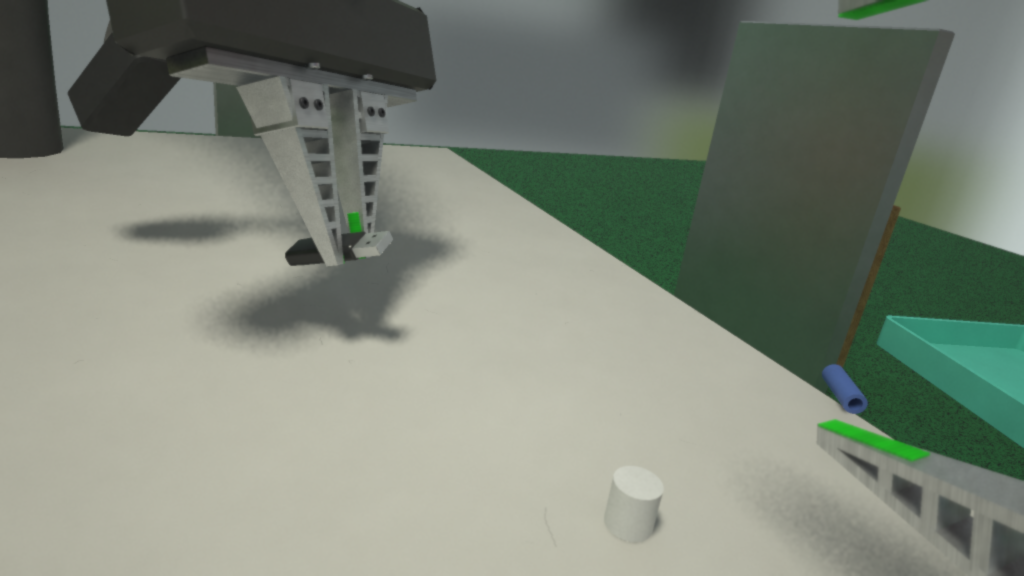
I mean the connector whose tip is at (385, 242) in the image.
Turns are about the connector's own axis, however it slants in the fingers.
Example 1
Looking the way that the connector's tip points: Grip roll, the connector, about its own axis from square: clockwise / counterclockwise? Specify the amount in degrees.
25° clockwise

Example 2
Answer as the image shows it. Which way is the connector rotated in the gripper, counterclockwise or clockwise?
Counterclockwise

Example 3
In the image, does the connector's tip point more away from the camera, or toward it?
Toward
